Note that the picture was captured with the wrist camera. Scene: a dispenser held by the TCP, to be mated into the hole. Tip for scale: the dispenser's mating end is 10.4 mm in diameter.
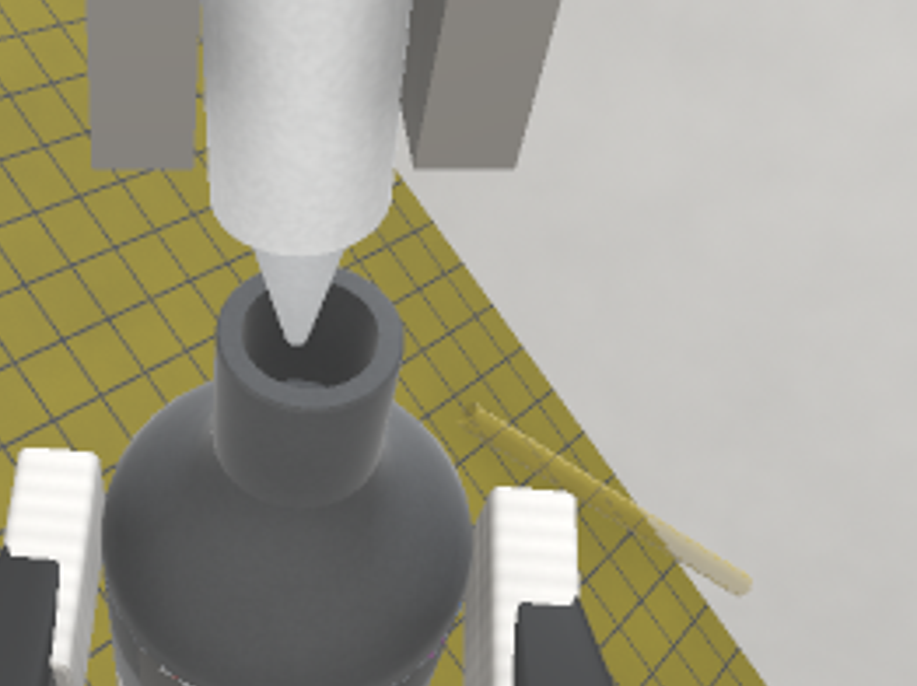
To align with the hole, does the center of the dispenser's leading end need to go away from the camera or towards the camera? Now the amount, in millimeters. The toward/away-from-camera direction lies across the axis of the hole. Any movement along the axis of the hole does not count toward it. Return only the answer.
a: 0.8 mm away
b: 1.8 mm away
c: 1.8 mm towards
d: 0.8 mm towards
b

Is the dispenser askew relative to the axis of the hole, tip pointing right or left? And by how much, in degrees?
3 deg right

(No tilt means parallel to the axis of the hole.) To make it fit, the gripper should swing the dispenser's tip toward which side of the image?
Left

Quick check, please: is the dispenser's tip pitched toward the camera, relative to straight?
Yes

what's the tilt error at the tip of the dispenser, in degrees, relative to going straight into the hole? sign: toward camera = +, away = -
+4°
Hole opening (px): (310, 332)
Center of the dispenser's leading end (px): (296, 336)
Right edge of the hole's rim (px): (379, 340)
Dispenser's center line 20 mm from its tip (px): (300, 176)
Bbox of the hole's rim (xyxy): [241, 279, 378, 388]
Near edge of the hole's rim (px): (303, 388)
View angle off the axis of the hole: 38 deg
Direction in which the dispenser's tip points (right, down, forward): [0.08, 0.59, 0.81]
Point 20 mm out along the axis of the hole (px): (328, 187)
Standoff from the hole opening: 1.6 mm
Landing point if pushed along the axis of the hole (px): (295, 346)
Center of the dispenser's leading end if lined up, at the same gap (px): (311, 322)
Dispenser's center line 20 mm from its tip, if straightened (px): (313, 188)
